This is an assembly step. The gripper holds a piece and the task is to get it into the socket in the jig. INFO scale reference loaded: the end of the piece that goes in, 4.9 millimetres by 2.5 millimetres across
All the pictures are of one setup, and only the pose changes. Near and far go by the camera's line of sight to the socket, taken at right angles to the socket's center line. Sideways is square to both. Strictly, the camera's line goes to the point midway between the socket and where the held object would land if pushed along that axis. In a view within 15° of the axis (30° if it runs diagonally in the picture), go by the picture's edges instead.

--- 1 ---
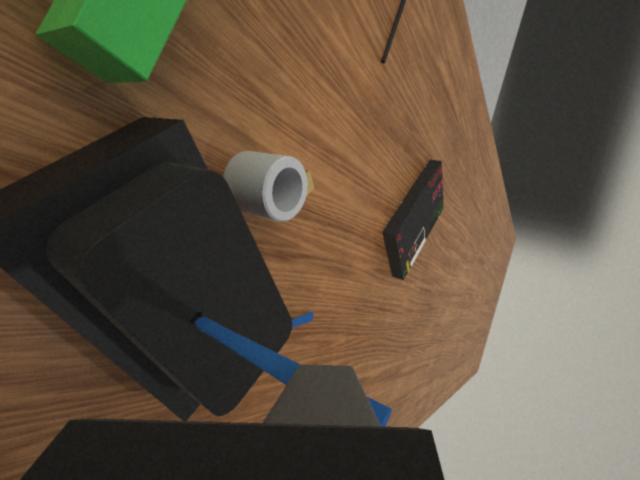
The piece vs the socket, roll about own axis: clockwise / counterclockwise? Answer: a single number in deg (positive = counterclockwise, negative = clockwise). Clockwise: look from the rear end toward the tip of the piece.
-1
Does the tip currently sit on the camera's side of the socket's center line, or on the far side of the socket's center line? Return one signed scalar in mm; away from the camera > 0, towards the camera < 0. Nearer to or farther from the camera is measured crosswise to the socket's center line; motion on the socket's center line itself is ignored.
1.1
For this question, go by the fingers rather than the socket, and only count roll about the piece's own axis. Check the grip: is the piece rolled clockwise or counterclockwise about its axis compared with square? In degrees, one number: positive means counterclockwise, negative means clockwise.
20
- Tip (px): [197, 320]

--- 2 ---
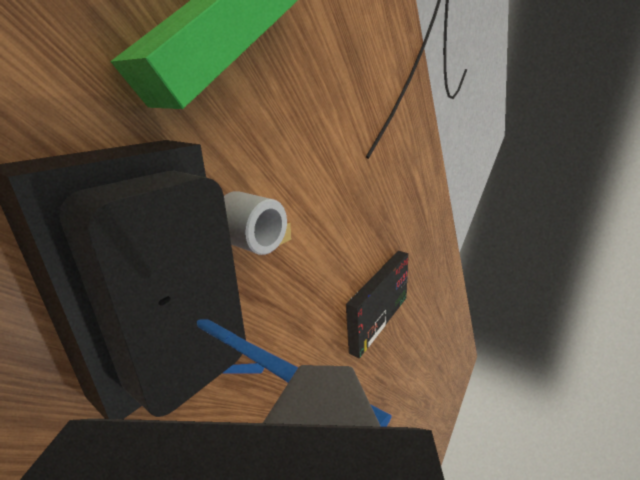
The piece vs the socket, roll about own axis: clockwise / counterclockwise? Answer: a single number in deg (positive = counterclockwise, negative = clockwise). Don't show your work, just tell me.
-15
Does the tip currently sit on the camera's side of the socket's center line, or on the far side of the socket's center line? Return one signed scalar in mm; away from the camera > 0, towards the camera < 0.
-0.1
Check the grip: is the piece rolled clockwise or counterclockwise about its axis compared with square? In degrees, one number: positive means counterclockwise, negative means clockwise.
-13
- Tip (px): [199, 321]

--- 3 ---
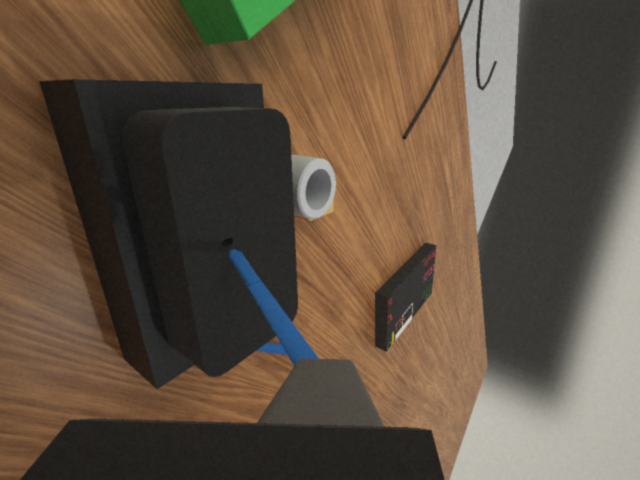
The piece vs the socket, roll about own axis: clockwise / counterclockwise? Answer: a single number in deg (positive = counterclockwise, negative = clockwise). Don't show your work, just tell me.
5
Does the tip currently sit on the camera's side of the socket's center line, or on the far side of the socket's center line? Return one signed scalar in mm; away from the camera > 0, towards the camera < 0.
1.9
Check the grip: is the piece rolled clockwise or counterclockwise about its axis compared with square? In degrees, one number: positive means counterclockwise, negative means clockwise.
2
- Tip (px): [232, 251]

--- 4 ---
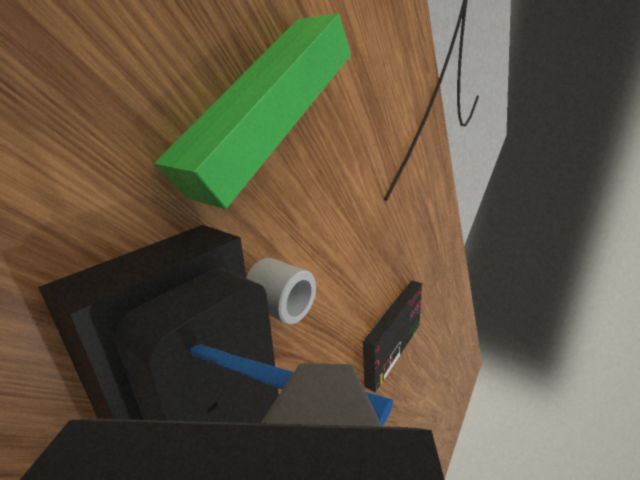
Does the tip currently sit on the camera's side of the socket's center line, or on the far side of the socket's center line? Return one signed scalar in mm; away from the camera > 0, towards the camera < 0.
-31.3
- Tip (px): [193, 348]

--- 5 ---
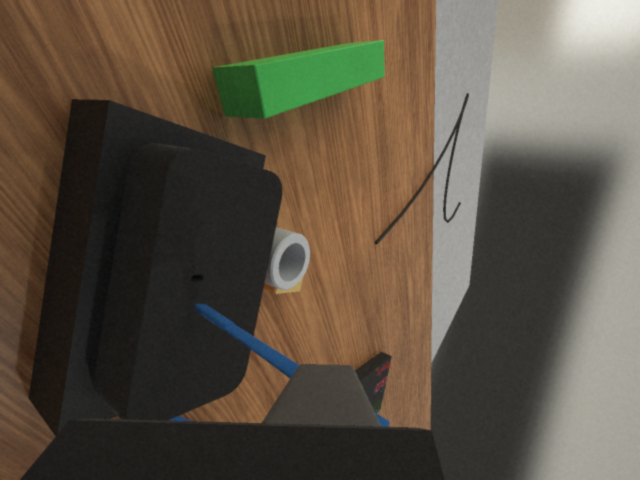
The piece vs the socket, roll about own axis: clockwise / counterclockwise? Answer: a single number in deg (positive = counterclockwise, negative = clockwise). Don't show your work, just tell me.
-1
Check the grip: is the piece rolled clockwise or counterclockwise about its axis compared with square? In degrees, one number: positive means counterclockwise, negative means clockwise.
-23
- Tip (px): [197, 305]
